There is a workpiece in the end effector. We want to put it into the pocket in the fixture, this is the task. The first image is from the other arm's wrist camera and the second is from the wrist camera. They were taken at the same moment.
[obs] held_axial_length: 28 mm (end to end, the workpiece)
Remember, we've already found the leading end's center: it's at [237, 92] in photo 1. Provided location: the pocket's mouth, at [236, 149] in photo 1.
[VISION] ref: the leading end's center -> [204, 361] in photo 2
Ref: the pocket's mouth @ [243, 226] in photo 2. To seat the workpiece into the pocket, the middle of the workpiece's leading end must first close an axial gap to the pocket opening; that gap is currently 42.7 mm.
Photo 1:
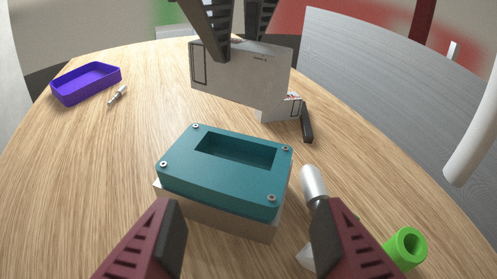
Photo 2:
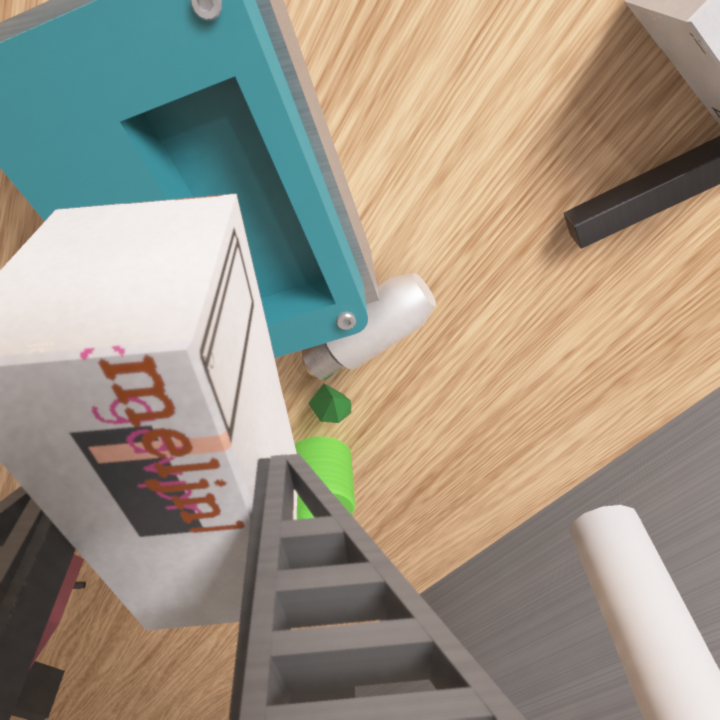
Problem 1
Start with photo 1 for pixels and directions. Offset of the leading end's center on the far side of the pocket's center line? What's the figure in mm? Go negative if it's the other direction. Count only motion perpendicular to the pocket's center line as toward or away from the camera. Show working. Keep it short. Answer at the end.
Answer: Photo 1: leading end at [237, 92], pocket at [236, 149]
Photo 2: leading end at [204, 361], pocket at [243, 226]
Let g be the gap along the axis, d the offset away from photo 1's camera, and s the offset to the right in photo 1
s ≈ -1.2 mm
In photo 1 it looks 31.2 mm out along the axis: 0.75 g + 0.66 d = 31.2
In photo 2 it looks 20.7 mm out along the axis: 0.48 g - 0.72 d + 0.51 s = 20.7
Solving: g = 42.6 mm, d = -1.2 mm
=> -1.2
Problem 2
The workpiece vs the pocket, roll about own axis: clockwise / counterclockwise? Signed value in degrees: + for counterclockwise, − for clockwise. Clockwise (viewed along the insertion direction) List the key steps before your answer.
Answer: Across its leading end, its midline runs from [203, 82] to [277, 105]
Matched to the pocket, that would run from [197, 86] to [281, 100]
So it's rolled about 14° clockwise
=> -14
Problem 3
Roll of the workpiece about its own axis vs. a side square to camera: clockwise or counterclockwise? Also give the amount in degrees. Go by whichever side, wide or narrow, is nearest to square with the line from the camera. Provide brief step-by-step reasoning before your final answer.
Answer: Across its leading end, its midline runs from [203, 82] to [277, 105]
Square to the camera, that would run from [193, 92] to [281, 93]
So it's rolled about 33° clockwise
=> Clockwise, 33 degrees
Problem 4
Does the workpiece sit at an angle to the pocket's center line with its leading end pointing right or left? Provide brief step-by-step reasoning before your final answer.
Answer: Leading end at [237, 92]
20 mm back along its center line: [237, 58]
If it were straight, that would be at [239, 58]
The difference has a component of 1.1 px left
At about 1.95 px/mm, that's 1.1 / 1.95 = 0.6 mm
Its tail end leans asin(0.6 / 20) = 2° that way, so its leading end points right
=> Right
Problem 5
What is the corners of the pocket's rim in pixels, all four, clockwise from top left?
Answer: [208, 130], [277, 148], [270, 171], [193, 149]
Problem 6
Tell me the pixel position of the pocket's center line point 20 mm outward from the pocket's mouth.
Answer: [237, 124]
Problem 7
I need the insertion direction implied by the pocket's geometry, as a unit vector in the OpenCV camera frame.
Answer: [-0.07, 0.78, 0.62]
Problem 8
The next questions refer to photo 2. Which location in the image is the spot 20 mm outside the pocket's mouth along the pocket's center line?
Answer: [232, 278]
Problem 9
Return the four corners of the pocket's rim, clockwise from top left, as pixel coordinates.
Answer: [119, 121], [235, 76], [336, 303], [249, 330]
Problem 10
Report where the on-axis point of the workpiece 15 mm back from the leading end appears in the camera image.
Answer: [184, 438]
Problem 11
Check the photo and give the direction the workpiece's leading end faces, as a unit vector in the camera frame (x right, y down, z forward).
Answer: [-0.06, -0.66, 0.75]
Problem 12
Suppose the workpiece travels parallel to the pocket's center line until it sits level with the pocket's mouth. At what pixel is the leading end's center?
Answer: [235, 225]
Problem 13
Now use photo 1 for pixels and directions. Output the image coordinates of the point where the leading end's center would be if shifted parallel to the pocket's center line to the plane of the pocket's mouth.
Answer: [234, 150]
